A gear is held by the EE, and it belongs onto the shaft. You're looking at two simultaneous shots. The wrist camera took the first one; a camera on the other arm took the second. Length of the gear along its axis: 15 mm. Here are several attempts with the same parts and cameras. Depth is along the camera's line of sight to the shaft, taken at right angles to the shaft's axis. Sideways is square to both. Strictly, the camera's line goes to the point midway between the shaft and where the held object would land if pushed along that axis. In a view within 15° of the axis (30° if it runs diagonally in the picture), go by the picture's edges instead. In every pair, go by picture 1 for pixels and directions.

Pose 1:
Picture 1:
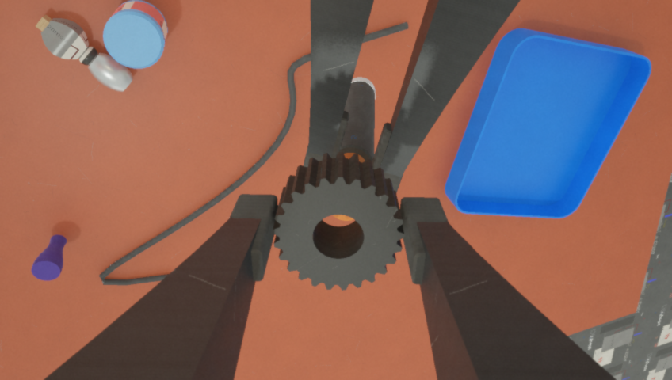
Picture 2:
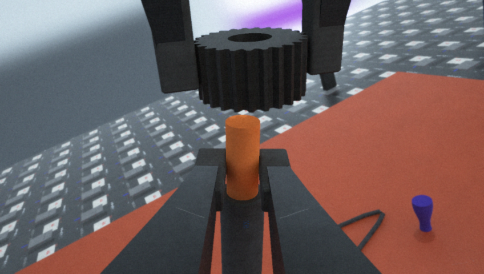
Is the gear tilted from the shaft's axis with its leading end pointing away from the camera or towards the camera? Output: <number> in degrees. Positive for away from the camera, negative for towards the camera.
1

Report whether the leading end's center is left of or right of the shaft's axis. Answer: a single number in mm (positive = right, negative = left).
-2

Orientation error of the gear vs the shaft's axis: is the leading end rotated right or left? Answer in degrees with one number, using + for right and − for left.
-3
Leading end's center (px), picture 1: [338, 206]
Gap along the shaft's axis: 11 mm

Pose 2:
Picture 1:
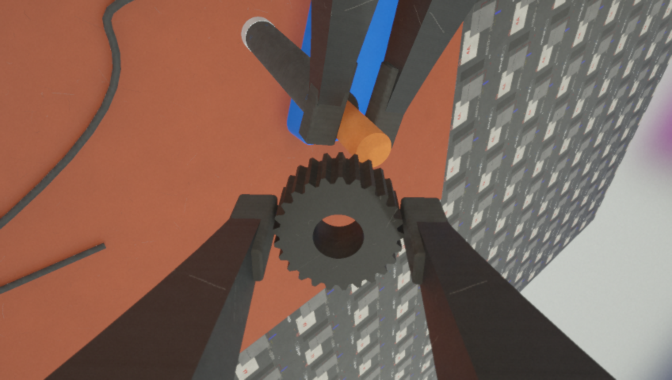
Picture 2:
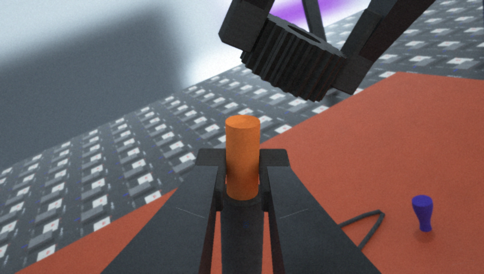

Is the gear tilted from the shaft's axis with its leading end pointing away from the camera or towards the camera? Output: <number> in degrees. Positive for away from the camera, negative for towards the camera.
21

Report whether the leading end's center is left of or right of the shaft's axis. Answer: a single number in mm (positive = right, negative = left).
-16

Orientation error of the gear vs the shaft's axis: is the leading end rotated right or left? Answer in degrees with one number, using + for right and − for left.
14
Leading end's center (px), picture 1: [338, 206]
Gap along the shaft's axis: 11 mm

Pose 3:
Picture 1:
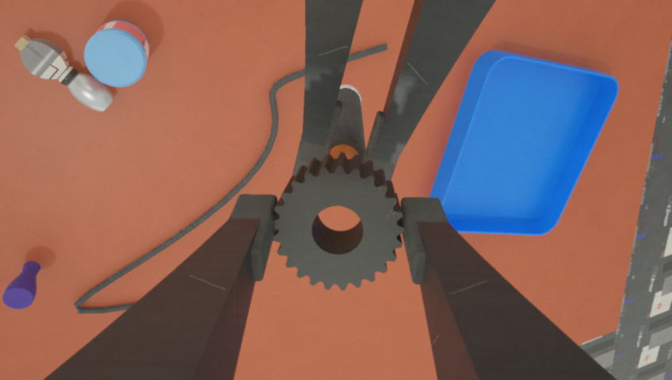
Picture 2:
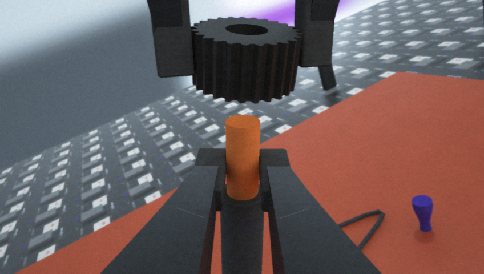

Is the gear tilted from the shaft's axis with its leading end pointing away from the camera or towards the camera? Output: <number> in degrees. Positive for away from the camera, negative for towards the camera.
6

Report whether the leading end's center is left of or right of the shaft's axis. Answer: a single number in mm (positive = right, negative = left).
0

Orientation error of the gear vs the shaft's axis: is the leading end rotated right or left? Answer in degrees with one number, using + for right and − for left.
2
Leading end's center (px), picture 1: [340, 209]
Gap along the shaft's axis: 12 mm
